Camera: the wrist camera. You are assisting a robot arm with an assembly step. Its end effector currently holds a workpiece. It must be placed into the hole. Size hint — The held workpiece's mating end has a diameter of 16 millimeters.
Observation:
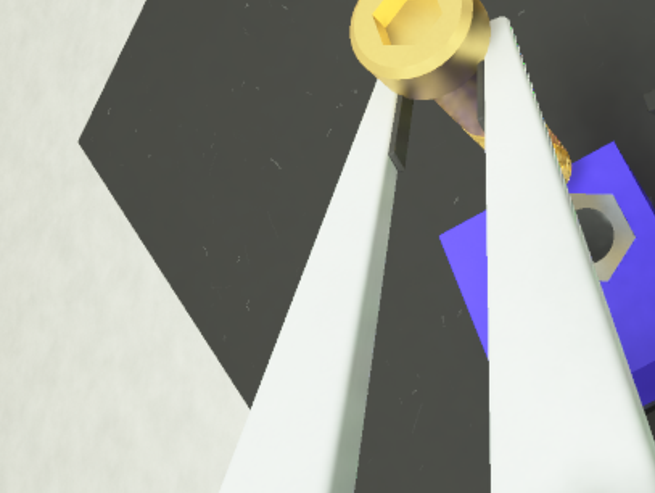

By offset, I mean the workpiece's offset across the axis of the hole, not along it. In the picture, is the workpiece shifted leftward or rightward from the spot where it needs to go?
It's shifted leftward.

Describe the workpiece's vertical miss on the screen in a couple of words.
Too far up

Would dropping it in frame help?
Yes
